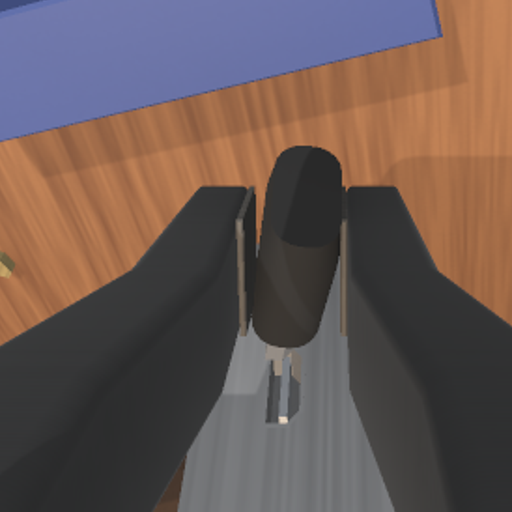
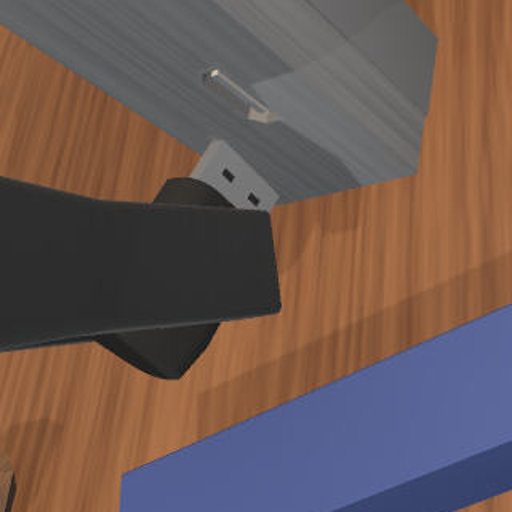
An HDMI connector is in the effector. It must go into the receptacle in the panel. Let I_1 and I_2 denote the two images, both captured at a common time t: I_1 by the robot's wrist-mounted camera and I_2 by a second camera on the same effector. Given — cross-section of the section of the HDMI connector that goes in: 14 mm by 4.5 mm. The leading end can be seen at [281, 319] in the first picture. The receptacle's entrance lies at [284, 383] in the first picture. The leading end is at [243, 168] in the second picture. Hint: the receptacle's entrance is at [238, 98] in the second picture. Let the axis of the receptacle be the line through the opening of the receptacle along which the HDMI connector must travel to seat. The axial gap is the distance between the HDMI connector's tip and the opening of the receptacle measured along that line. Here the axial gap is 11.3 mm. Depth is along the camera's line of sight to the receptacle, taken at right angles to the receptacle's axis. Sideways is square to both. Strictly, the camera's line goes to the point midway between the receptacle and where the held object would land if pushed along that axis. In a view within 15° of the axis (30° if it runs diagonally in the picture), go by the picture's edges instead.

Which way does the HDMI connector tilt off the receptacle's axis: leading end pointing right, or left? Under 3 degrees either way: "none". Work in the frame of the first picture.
left

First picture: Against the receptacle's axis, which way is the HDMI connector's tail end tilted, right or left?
right

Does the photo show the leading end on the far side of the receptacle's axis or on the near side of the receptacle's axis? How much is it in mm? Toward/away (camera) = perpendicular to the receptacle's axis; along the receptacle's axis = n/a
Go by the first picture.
far side, 4 mm

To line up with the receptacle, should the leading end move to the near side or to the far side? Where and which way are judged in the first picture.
near side

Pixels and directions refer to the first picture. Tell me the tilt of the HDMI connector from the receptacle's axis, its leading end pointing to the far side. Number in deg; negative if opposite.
12

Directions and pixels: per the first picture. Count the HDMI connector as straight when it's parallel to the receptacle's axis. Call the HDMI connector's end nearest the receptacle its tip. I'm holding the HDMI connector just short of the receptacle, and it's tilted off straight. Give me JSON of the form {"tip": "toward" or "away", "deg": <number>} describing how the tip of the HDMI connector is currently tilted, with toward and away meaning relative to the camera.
{"tip": "away", "deg": 12}

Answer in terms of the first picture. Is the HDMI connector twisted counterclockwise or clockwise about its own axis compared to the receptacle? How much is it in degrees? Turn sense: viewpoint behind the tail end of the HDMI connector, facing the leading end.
0 degrees

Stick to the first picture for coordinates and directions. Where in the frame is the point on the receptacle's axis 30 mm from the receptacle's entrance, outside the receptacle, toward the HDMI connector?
[275, 260]

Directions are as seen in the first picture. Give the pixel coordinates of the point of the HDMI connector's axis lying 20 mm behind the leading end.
[294, 255]

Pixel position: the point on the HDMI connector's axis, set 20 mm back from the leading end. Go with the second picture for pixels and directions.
[183, 268]

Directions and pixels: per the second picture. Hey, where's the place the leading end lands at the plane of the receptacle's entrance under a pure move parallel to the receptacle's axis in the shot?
[257, 112]

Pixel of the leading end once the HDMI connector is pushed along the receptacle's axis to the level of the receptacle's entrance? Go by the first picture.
[284, 361]

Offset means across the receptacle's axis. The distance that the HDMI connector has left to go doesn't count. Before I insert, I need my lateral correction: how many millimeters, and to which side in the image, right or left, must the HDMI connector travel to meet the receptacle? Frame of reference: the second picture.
3 mm, left

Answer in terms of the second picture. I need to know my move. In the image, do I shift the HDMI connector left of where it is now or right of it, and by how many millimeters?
Left of it, 3 mm
